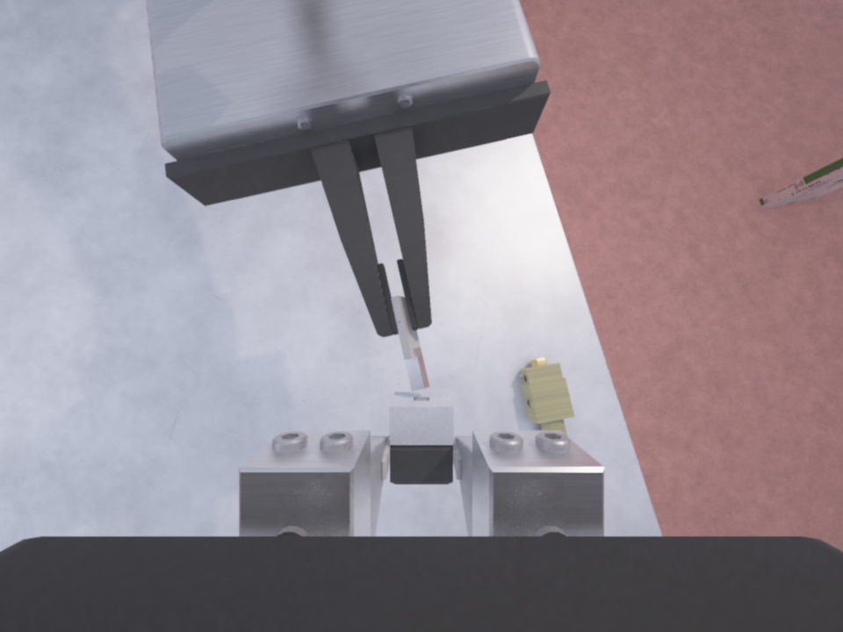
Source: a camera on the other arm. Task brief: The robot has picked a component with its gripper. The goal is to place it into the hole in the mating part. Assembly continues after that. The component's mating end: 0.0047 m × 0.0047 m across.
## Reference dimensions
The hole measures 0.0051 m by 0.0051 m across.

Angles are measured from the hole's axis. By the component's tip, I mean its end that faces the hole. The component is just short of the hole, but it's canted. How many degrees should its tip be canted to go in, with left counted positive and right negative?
+13°
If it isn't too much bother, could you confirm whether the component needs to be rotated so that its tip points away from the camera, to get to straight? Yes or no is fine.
Yes
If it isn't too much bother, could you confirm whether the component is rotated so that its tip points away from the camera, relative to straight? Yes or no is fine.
No
